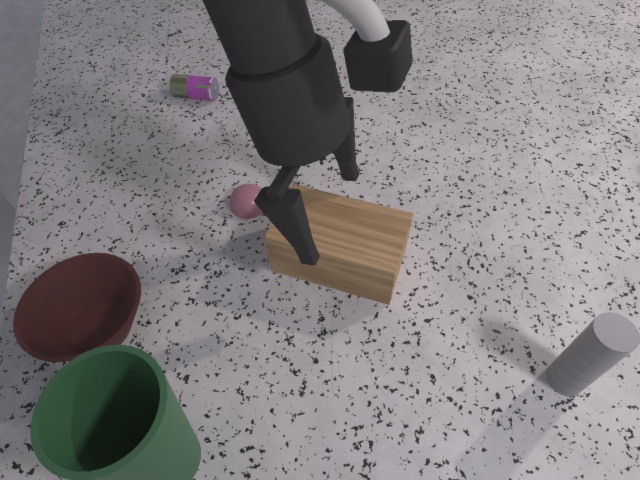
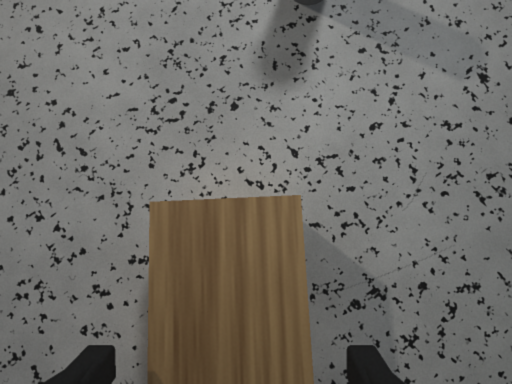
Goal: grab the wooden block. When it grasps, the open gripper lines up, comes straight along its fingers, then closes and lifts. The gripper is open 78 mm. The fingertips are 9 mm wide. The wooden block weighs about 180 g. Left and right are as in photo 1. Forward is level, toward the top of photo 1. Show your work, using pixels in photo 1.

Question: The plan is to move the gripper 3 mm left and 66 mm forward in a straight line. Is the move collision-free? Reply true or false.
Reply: Path of the gripper's tip: (332, 215) to (327, 156)
Height above the table: 59 mm to 59 mm
Nothing is in the way.
Answer: true
